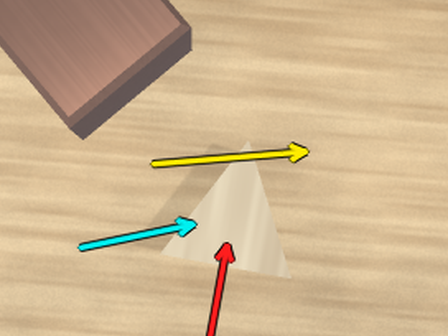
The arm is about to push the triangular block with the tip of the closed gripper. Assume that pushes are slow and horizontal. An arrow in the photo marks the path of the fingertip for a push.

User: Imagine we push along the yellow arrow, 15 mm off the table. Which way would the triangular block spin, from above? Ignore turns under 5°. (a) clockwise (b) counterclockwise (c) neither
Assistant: a

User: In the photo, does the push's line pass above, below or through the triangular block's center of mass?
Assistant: Above it

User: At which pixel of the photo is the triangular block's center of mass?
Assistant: [230, 224]

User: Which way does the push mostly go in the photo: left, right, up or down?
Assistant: right

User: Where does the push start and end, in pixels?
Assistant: From [153, 164] to [305, 151]
